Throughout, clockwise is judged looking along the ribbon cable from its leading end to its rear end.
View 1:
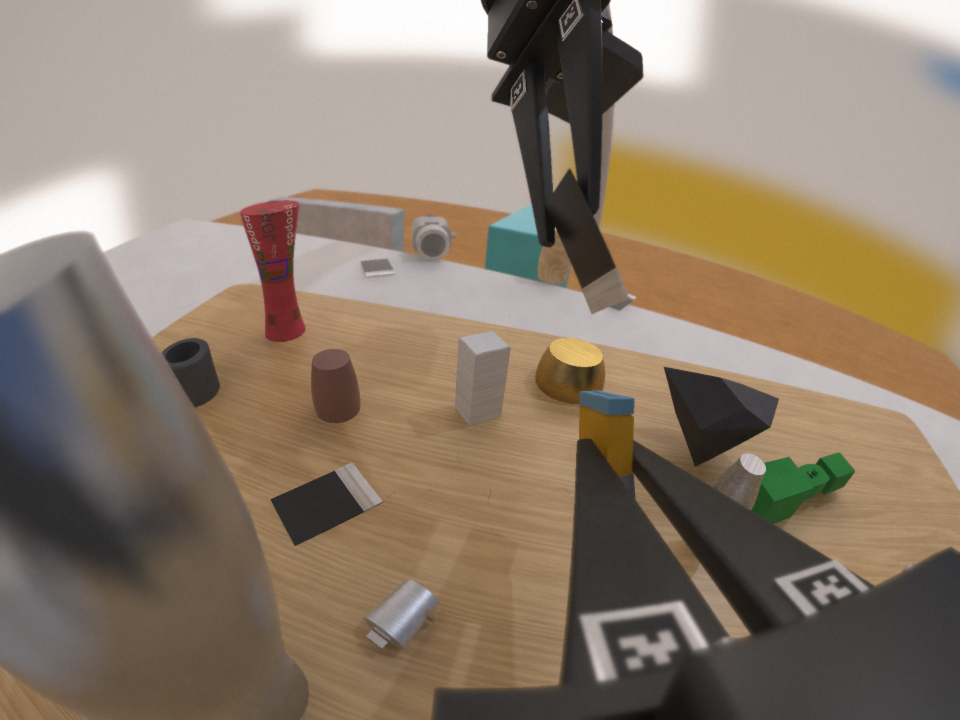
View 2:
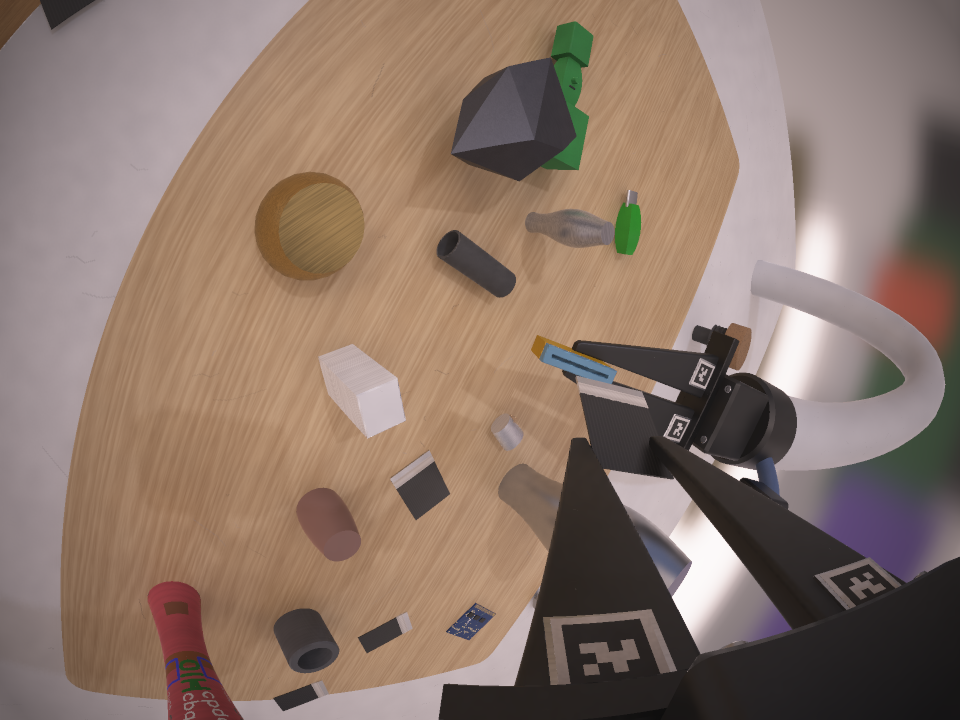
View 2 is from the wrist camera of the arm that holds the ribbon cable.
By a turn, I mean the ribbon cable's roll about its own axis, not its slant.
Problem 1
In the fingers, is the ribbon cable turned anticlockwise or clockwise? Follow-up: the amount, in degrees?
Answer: 15.4° anticlockwise
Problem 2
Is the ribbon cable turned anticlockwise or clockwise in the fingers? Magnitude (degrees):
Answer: 15.4° anticlockwise
